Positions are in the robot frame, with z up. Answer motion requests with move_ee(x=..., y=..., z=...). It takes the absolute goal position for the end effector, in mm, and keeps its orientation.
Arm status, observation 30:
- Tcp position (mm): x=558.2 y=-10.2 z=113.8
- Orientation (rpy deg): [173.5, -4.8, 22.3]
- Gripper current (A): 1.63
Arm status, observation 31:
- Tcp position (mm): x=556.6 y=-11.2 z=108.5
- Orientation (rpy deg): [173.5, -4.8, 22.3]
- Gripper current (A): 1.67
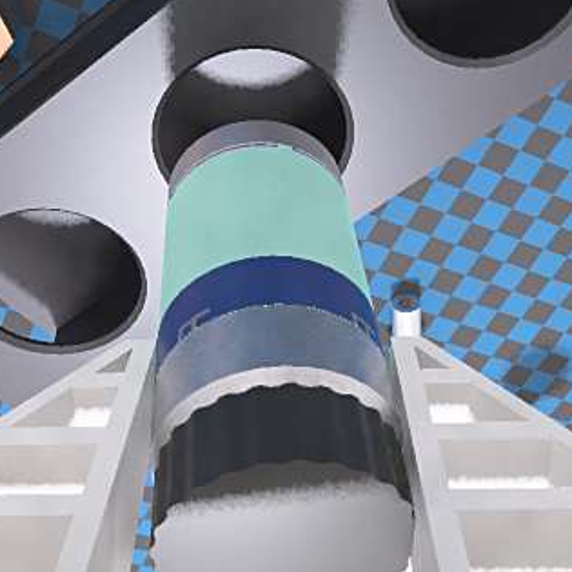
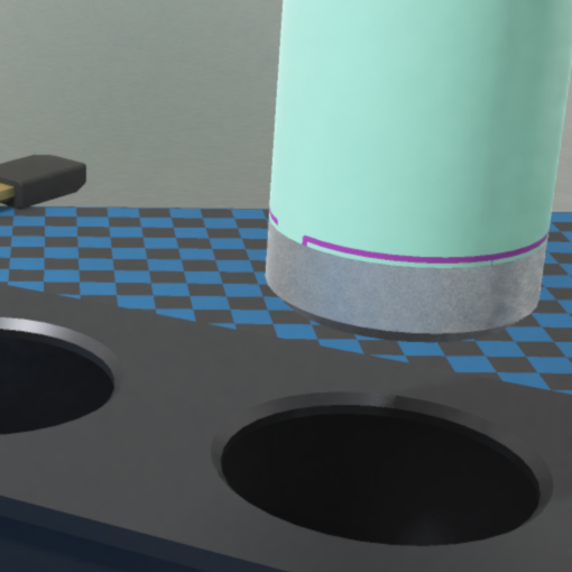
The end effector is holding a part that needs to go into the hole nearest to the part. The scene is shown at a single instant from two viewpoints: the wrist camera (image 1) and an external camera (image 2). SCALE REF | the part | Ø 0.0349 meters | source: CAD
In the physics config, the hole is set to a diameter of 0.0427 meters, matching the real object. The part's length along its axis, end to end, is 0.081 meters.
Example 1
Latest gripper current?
1.67 A

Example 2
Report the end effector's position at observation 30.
x=558.2 y=-10.2 z=113.8

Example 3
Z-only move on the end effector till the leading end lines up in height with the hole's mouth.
move_ee(x=556.6, y=-11.2, z=85.0)
